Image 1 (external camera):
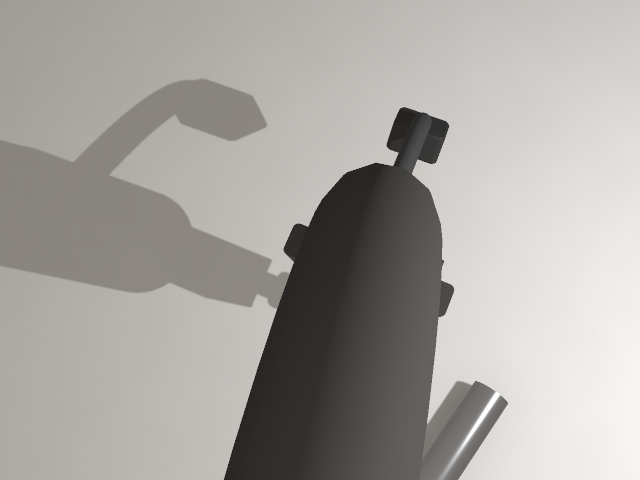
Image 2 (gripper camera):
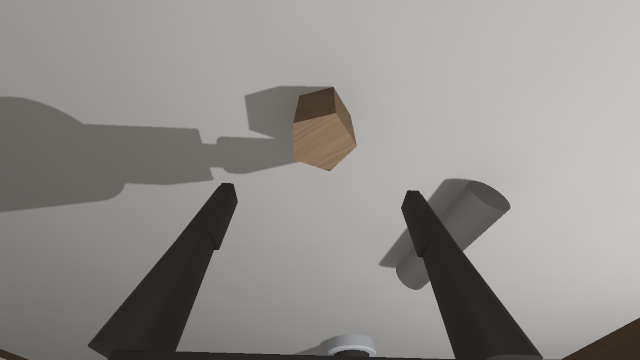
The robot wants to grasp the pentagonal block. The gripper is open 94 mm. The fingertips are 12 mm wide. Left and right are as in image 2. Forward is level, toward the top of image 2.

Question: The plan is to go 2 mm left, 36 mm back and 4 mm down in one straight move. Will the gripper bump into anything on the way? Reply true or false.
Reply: false
